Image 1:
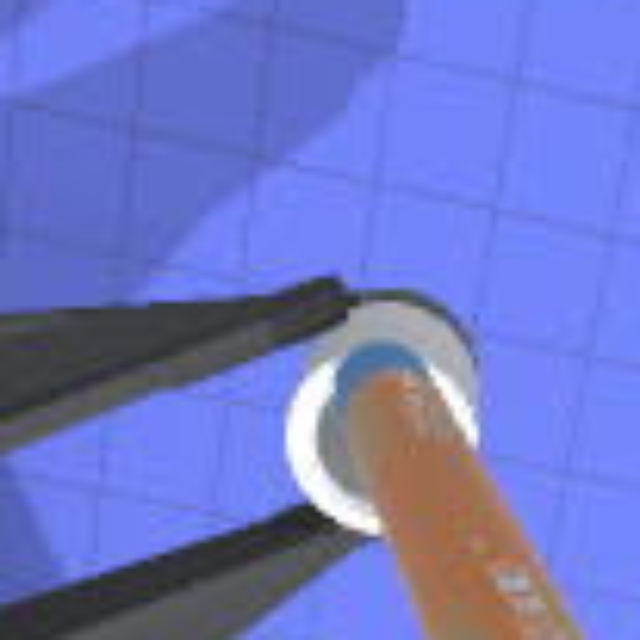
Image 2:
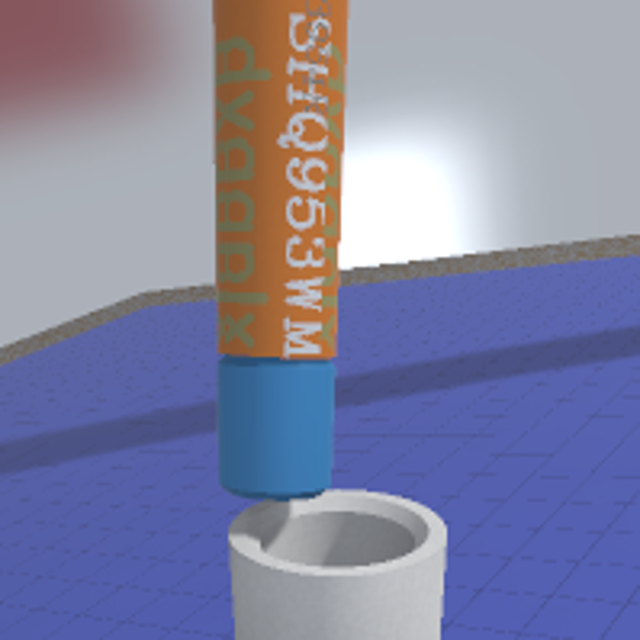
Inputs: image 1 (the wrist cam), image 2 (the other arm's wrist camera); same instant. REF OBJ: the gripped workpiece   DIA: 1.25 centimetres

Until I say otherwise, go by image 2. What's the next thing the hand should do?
Swing the gripped workpiece's back end 3° left and 10° to the near side, pivoting on its leading end. Move the gripped workpiece 7 mm right and 4 mm to the near side. Then push it straight in.
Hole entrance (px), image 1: (382, 443)
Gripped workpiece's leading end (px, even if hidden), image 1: (381, 390)
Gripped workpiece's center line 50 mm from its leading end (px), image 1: (442, 515)
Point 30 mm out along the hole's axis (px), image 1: (367, 525)
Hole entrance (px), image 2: (337, 528)
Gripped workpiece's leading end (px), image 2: (275, 491)
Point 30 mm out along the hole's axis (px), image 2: (337, 223)
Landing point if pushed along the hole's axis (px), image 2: (275, 517)
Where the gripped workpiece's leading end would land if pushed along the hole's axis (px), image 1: (383, 383)
